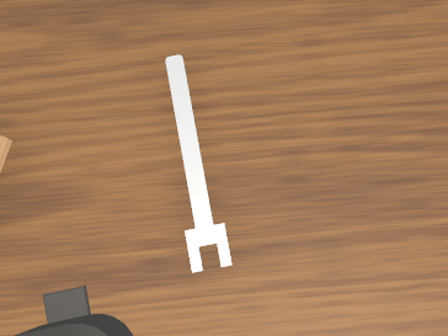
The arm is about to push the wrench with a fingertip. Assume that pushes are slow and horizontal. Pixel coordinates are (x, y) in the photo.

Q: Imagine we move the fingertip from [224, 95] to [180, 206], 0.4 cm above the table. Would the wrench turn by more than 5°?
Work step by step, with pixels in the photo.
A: In the photo, it goes mostly down.
The center of mass is at [194, 170].
The push's line passes through the center of mass.
Pushing down, through the center of mass, slides it with almost no turn.
Answer: No.
